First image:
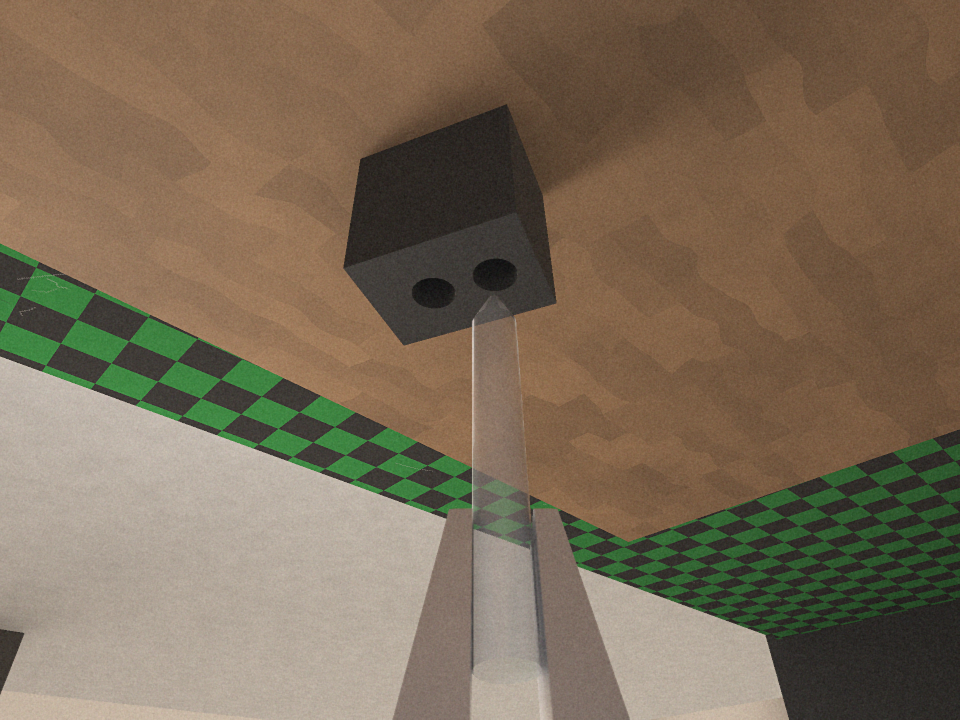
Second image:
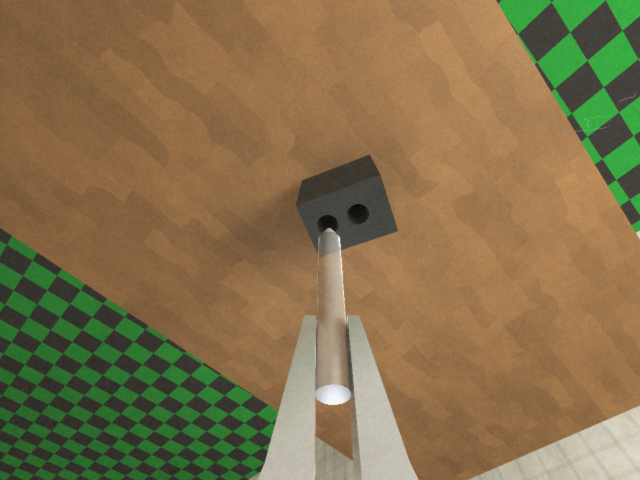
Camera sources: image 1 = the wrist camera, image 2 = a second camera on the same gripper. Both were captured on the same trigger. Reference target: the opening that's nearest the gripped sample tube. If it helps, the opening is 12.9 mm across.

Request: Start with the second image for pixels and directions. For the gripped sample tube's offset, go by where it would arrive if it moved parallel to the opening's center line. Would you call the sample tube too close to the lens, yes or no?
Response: Yes
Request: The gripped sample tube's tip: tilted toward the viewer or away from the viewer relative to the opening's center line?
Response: toward
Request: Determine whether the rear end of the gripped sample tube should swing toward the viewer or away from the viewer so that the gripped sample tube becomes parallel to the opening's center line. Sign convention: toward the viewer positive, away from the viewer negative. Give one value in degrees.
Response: 8
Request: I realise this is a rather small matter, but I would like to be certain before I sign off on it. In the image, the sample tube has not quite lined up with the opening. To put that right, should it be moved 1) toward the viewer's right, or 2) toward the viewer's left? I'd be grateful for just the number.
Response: 2
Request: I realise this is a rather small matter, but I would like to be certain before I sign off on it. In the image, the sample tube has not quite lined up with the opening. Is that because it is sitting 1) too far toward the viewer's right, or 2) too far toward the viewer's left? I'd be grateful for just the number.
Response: 1
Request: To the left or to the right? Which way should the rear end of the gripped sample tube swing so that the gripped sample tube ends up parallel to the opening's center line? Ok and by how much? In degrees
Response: 1° left
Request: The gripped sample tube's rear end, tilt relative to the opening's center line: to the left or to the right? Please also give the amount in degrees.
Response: 1° right
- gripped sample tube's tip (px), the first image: x=493, y=299
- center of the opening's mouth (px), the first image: x=495, y=275
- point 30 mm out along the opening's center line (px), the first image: x=499, y=358
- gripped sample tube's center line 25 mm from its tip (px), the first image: x=495, y=362
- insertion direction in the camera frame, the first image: [-0.02, -0.79, 0.61]
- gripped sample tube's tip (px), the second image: x=328, y=229
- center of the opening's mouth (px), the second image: x=327, y=225
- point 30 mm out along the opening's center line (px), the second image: x=327, y=248
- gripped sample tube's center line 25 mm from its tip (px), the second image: x=329, y=256
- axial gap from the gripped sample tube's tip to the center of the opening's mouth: 8.6 mm
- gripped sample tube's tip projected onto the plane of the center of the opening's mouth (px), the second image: x=328, y=223
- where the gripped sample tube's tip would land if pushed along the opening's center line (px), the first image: x=492, y=277
